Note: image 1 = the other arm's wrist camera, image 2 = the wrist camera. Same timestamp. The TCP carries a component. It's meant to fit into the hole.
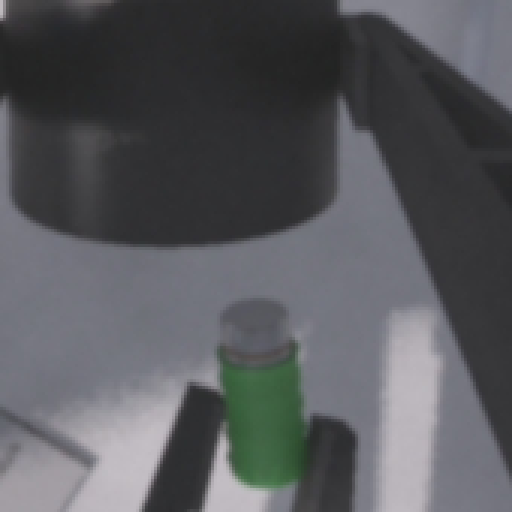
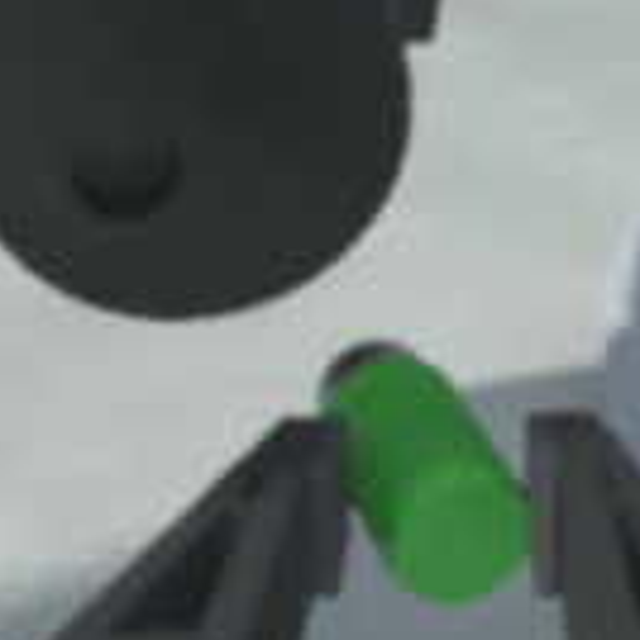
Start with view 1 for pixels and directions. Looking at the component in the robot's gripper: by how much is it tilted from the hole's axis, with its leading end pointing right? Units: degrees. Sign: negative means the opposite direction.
-5

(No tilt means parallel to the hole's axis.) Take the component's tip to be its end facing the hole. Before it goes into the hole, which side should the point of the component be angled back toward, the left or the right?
It should be angled back toward the right.

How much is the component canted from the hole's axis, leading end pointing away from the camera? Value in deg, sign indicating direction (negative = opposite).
0

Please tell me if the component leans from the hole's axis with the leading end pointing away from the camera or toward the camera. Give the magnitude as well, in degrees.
0°

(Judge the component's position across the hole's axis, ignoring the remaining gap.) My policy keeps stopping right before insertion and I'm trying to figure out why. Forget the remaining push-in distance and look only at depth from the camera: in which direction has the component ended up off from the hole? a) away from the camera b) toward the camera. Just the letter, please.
a

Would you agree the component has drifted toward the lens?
No
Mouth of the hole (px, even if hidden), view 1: (126, 172)
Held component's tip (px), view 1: (253, 313)
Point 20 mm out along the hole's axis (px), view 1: (129, 295)
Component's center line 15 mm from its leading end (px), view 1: (261, 396)
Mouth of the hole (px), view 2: (125, 171)
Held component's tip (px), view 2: (370, 387)
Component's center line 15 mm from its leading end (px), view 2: (418, 467)
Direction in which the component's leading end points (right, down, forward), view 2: [-0.35, -0.45, 0.82]
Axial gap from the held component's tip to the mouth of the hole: 29.4 mm
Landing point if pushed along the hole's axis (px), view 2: (314, 253)
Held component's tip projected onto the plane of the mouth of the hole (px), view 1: (253, 144)
